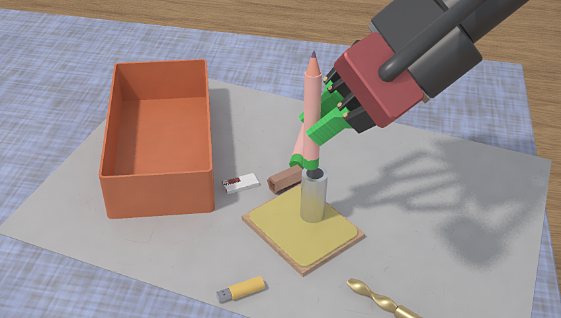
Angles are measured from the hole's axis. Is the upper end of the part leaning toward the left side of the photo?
Yes

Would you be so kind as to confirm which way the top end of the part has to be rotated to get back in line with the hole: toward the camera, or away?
Toward

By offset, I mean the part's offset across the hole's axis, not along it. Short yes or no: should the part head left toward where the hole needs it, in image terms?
No

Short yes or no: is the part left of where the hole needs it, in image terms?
Yes

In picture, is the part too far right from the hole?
No
